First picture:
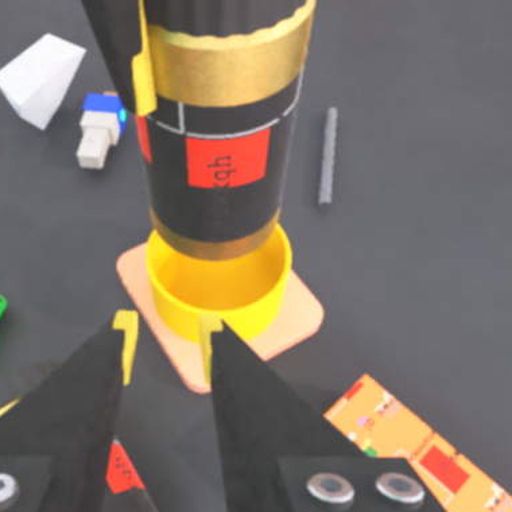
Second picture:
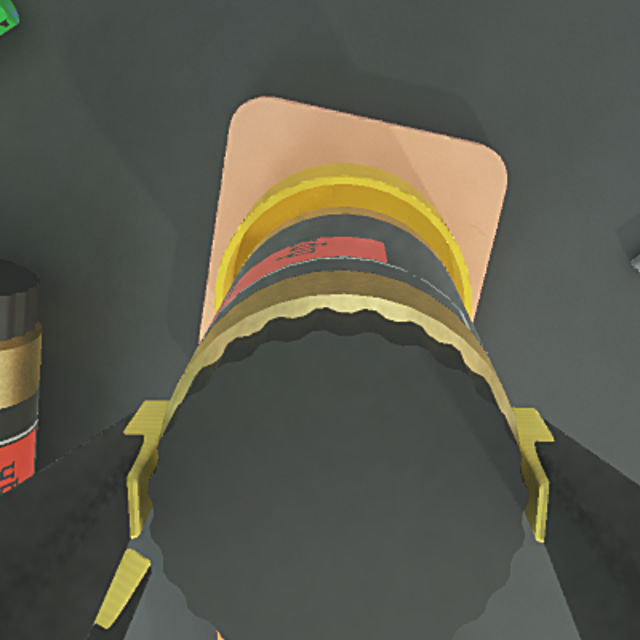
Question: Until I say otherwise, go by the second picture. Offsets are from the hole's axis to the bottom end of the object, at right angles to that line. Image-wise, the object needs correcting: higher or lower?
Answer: Lower
